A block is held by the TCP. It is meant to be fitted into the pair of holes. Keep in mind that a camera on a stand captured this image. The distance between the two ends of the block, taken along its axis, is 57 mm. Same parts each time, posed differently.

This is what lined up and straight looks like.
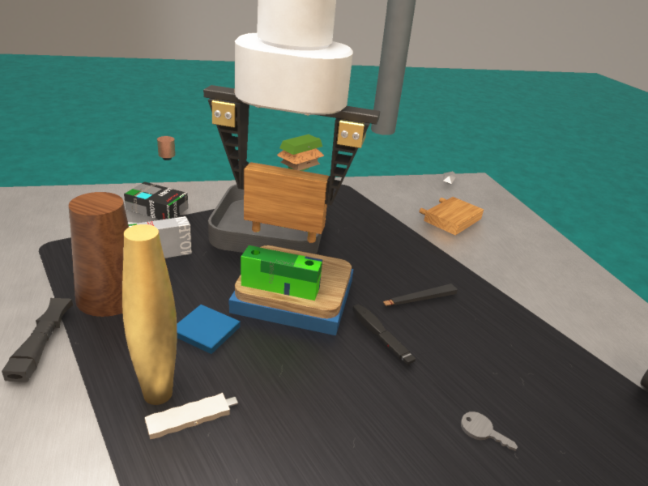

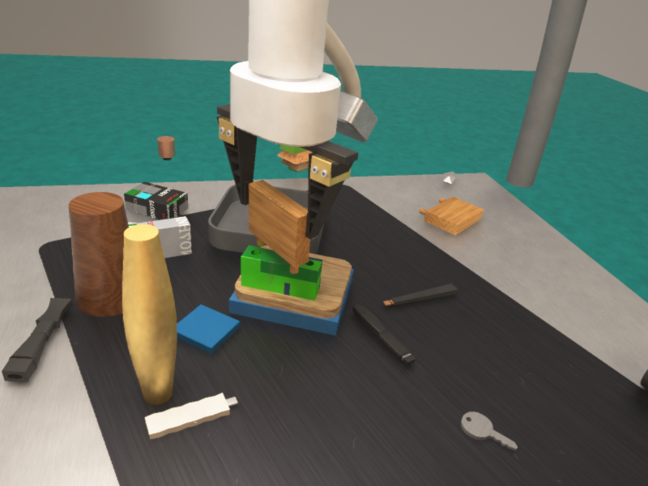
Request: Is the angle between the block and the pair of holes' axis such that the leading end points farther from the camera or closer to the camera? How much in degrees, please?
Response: Farther, 2°
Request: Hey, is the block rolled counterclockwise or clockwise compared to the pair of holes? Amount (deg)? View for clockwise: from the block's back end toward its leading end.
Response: Clockwise, 38°
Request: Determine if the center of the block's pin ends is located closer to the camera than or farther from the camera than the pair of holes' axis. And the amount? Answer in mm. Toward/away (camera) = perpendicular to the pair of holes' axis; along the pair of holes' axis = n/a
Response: Closer, 4.8 mm
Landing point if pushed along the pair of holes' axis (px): (276, 260)

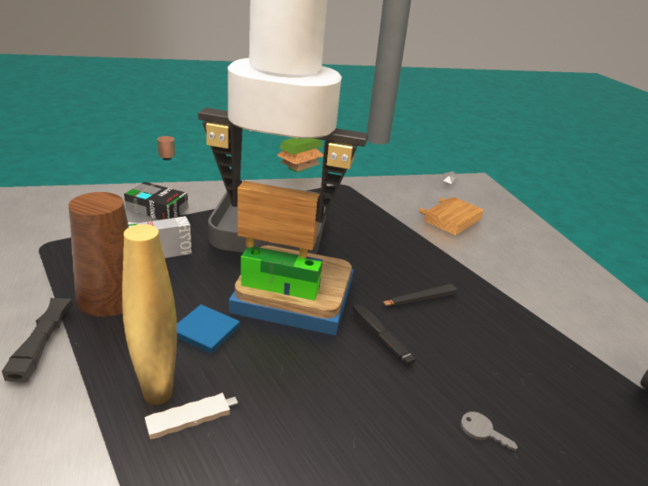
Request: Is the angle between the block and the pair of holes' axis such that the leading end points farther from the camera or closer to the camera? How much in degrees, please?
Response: 0°
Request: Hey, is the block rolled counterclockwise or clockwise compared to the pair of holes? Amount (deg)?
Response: 0°
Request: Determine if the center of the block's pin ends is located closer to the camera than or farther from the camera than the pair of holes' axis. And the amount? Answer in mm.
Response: Farther, 5.8 mm
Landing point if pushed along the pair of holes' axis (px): (276, 253)

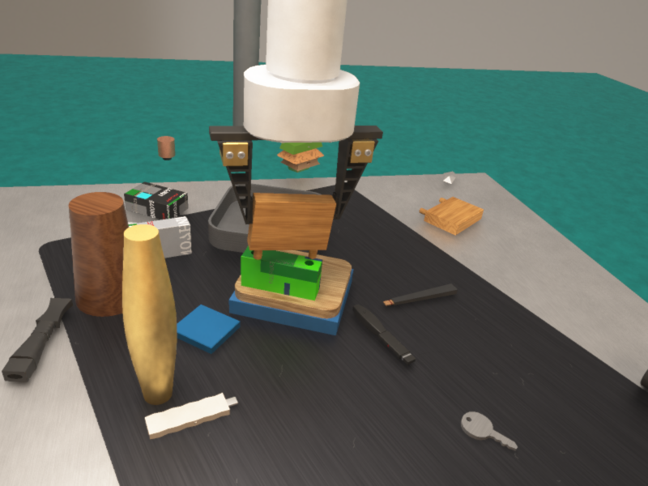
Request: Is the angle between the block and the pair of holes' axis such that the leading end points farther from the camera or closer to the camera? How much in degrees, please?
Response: Farther, 2°
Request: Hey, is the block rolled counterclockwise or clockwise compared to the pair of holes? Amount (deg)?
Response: Counterclockwise, 28°
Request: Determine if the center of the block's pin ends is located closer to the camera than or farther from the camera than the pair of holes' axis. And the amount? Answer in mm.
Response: Closer, 2.9 mm
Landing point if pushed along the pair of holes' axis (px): (285, 259)

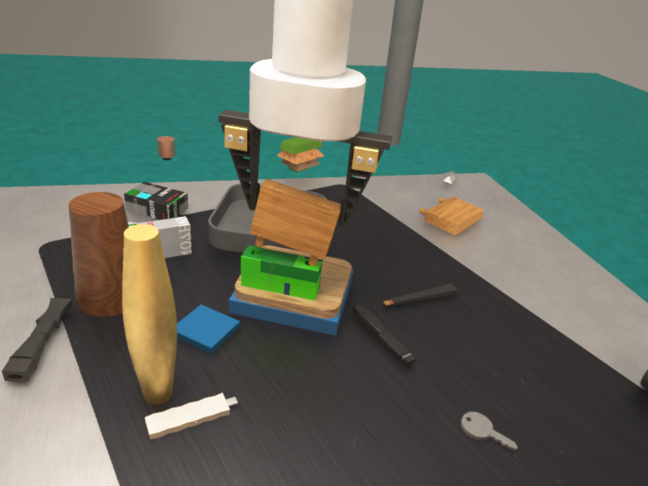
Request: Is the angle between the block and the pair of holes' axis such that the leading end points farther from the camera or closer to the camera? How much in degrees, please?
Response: Closer, 2°
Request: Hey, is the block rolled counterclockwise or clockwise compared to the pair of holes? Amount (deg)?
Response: 0°
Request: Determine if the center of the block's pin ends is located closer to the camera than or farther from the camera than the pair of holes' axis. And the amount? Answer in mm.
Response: Closer, 4.2 mm
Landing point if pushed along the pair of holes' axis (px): (285, 260)

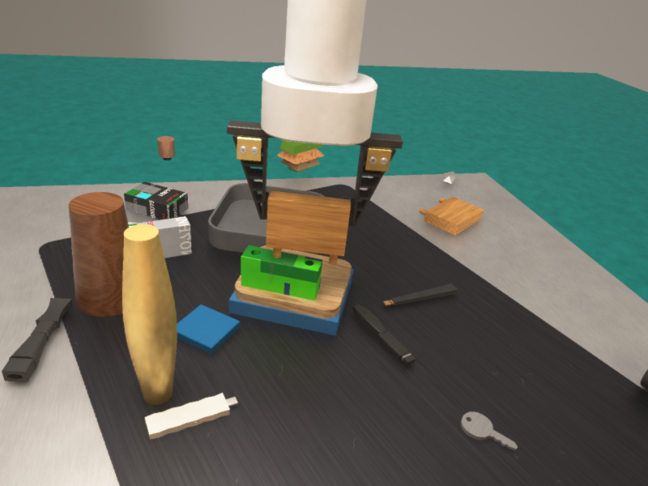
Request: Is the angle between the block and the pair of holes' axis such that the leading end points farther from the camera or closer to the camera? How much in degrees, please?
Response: 0°
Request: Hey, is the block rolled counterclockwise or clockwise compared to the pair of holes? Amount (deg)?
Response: Counterclockwise, 8°
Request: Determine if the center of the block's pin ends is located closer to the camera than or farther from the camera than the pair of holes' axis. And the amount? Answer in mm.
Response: Closer, 3.1 mm
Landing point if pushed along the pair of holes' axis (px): (304, 261)

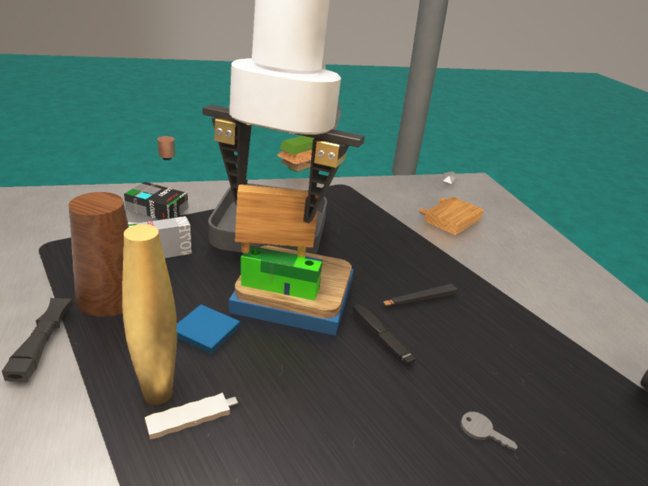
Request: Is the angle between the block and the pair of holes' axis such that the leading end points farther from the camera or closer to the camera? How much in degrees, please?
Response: Closer, 5°
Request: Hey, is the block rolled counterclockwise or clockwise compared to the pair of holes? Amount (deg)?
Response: Counterclockwise, 16°
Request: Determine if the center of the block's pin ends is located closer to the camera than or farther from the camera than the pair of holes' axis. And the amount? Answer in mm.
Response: Farther, 3.2 mm
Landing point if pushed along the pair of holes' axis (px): (273, 255)

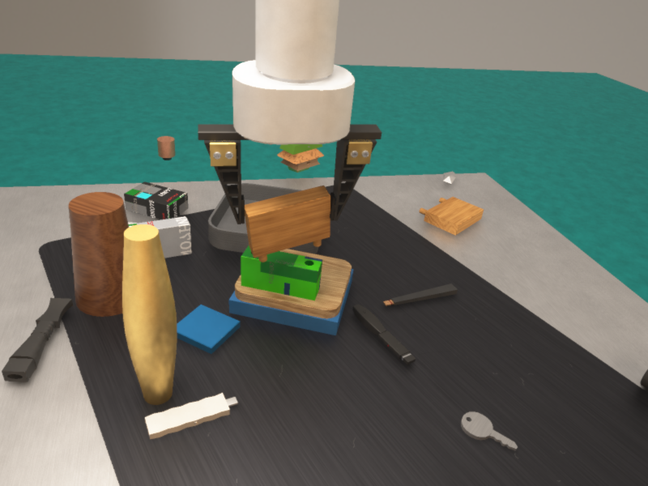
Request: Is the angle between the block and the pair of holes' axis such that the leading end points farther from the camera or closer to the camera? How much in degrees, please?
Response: Farther, 15°
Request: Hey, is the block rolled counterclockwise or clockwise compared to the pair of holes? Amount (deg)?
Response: Counterclockwise, 34°
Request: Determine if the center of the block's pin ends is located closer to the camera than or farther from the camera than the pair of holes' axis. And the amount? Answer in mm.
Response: Closer, 5.2 mm
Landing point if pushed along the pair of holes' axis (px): (289, 261)
